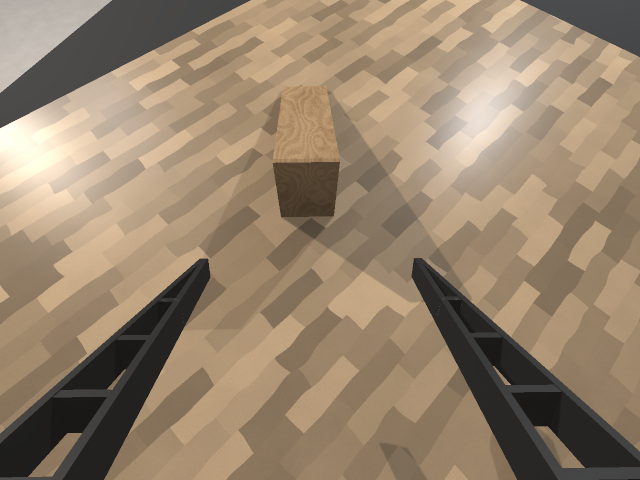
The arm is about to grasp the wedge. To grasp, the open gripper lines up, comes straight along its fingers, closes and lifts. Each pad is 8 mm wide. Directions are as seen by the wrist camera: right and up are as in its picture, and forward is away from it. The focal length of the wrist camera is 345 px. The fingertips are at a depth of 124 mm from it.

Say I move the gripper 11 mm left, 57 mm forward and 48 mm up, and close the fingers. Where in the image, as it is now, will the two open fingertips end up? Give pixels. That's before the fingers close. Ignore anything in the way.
[223, 166] and [362, 166]

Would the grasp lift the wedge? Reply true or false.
true
